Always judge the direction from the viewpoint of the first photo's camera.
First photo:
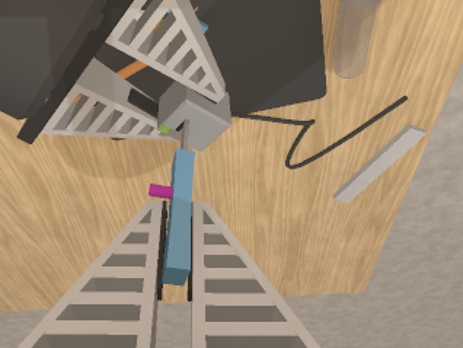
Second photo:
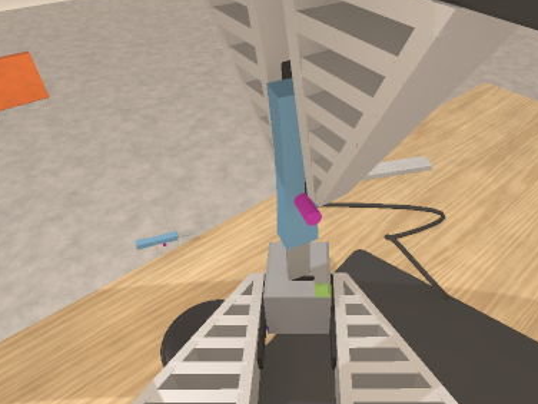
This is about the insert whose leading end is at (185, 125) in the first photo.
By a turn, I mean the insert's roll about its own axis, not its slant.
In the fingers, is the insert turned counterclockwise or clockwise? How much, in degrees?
Clockwise, 11 degrees
